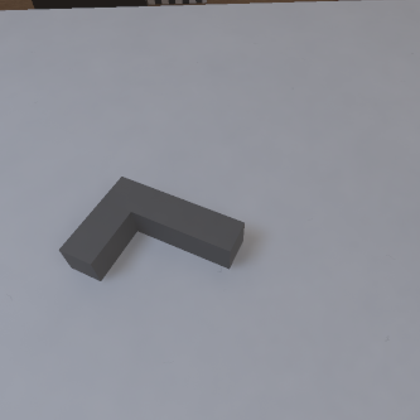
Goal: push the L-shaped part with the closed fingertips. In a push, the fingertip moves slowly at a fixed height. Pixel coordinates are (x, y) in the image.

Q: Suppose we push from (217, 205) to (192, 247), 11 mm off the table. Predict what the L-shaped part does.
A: It slides, and turns clockwise by about 25° (seen from above).
